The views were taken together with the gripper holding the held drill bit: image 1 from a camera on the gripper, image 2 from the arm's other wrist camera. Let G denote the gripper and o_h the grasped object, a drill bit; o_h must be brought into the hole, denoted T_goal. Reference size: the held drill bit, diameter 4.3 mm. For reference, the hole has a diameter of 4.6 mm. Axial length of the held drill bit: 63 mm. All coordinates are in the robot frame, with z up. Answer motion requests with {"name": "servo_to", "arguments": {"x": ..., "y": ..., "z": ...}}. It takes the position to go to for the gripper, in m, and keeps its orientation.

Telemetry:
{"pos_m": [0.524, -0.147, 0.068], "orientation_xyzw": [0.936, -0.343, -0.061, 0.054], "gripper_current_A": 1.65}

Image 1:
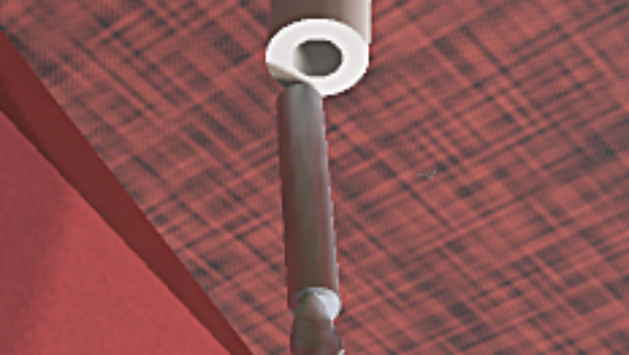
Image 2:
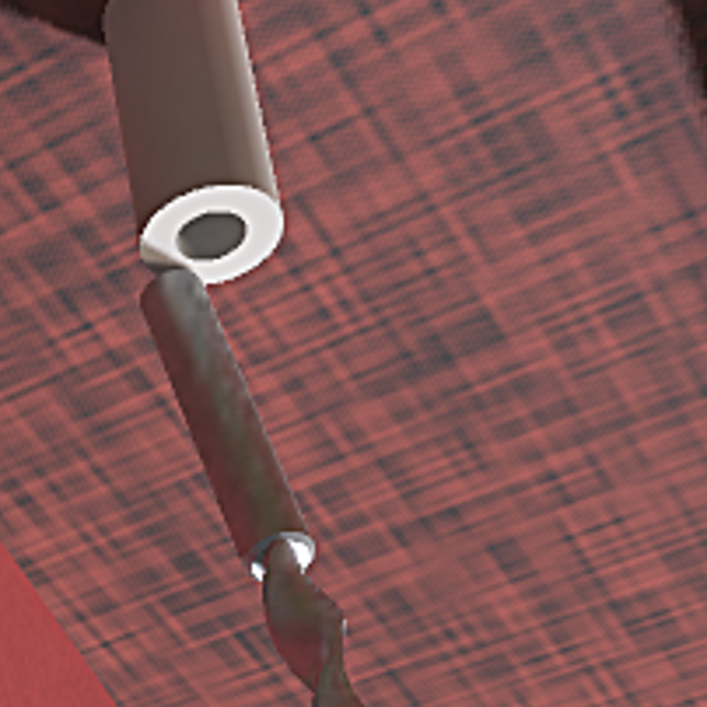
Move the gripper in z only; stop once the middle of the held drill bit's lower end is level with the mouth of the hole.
{"name": "servo_to", "arguments": {"x": 0.524, "y": -0.147, "z": 0.068}}

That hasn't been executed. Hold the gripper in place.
{"name": "servo_to", "arguments": {"x": 0.524, "y": -0.147, "z": 0.068}}
